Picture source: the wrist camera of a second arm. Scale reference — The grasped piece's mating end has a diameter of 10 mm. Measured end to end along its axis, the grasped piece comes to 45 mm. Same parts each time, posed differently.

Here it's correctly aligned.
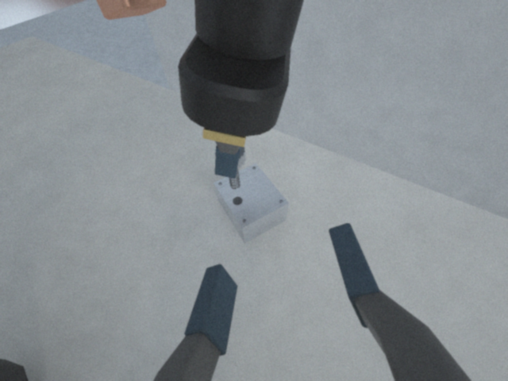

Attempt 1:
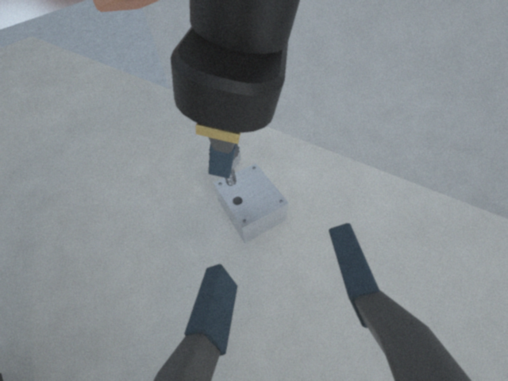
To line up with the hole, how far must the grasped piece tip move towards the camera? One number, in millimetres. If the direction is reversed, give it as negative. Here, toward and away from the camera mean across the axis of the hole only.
2.2

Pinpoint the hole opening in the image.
(237, 200)

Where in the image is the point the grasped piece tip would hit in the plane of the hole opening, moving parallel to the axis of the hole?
(234, 199)

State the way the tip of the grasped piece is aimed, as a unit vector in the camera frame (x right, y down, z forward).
[0.04, 0.50, 0.86]

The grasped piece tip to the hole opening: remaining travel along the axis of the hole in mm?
29.1 mm

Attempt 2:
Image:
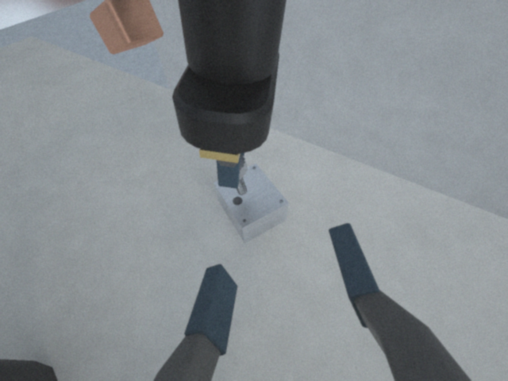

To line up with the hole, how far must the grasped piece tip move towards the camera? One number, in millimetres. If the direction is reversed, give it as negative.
1.7

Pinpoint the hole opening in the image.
(237, 200)

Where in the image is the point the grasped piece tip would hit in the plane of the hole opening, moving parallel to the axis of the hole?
(243, 198)

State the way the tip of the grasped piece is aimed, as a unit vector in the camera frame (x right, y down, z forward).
[0.17, 0.53, 0.83]

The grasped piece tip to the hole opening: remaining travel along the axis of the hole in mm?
12.8 mm
